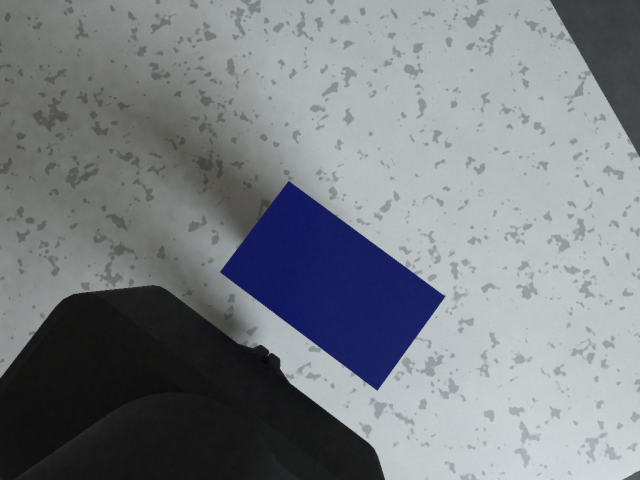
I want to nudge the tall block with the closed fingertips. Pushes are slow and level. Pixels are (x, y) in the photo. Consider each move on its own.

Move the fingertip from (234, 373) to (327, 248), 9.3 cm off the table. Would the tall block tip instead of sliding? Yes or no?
Yes

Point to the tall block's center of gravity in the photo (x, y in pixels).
(328, 279)

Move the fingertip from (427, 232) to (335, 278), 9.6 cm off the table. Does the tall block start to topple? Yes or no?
Yes
